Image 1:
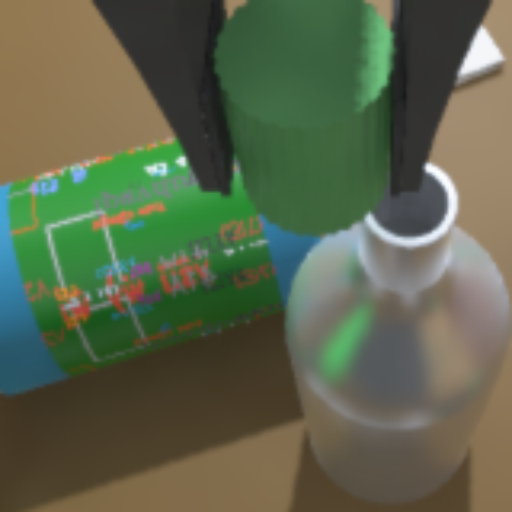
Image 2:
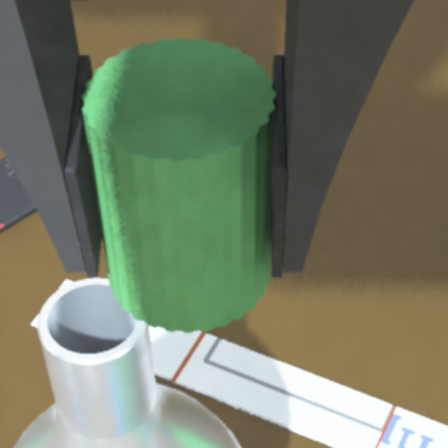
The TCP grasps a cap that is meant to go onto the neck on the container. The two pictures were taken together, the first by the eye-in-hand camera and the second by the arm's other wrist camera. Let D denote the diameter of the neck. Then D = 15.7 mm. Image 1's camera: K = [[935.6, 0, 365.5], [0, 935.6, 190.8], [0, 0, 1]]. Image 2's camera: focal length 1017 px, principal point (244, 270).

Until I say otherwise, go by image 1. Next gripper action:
Move the cap 14.3 mm to the right. Then slide it straight on.
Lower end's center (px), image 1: (316, 170)
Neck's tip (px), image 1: (409, 201)
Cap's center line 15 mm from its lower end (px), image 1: (310, 116)
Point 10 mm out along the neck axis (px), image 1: (411, 171)
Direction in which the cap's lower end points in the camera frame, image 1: [0.00, 0.46, 0.89]
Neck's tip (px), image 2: (92, 318)
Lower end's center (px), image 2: (189, 269)
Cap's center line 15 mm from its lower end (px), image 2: (184, 189)
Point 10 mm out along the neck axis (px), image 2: (84, 271)
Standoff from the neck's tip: 10.4 mm
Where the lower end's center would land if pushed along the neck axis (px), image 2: (192, 317)
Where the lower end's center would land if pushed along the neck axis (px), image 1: (319, 202)
